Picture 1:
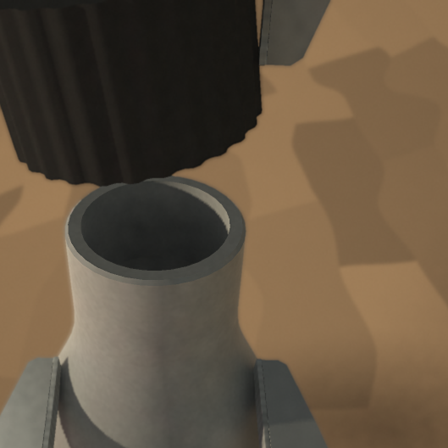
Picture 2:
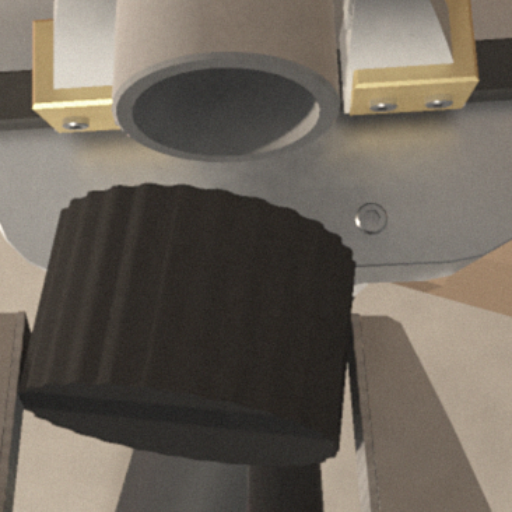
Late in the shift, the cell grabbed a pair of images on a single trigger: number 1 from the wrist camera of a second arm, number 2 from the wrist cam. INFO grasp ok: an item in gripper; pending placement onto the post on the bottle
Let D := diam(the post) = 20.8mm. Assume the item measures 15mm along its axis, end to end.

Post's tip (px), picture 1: (155, 221)
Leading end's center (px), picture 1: (136, 118)
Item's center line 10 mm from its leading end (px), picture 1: (117, 20)
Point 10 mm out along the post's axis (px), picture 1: (154, 144)
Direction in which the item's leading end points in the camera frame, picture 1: [0.16, 0.80, 0.58]
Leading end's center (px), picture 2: (205, 248)
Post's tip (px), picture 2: (225, 115)
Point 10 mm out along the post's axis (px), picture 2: (226, 217)
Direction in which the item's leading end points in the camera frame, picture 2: [0.15, -0.88, 0.45]
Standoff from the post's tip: 12.9 mm
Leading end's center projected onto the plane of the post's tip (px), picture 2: (205, 114)
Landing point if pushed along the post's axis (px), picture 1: (139, 219)
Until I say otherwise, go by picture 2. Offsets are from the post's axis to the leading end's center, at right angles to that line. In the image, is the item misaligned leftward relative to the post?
Yes
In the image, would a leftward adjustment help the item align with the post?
No
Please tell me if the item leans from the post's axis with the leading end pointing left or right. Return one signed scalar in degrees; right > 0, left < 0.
9
